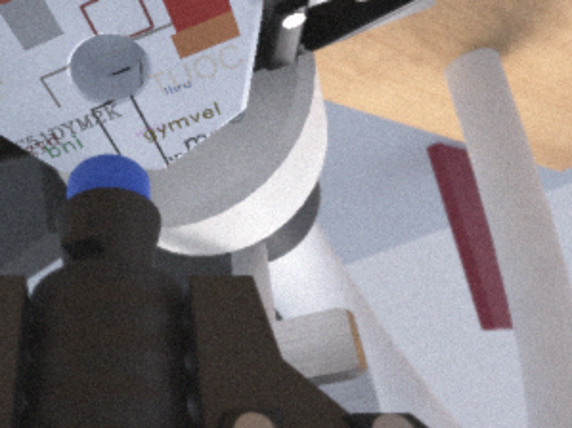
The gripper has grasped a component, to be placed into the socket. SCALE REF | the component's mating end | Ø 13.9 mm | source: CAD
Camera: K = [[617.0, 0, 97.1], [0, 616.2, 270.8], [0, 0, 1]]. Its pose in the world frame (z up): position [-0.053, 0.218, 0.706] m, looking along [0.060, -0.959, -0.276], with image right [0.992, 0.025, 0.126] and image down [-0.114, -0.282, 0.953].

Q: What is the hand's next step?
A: It's lined up and straight, so guide it straight in.
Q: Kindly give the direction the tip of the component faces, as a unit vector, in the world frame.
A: [0.15, -0.33, -0.93]
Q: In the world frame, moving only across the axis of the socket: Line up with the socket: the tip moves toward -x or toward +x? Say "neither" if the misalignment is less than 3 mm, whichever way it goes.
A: neither
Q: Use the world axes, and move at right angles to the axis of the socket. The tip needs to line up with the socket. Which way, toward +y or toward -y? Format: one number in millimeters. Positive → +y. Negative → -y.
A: -0.2
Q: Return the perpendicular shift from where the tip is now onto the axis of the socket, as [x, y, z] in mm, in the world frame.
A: [0.1, -0.2, 0.1]
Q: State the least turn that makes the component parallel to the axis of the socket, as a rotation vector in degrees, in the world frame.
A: [0, 0, 0]
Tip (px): (108, 182)
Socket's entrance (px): (109, 70)
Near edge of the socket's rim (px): (109, 35)
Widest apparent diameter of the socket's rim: 79 px
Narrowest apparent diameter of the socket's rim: 67 px
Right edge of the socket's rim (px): (148, 70)
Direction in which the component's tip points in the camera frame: [0.02, -0.81, 0.58]
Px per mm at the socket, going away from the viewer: 4.2
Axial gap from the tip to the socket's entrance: 30.9 mm
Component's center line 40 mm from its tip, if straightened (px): (109, 402)
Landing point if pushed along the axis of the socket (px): (108, 69)
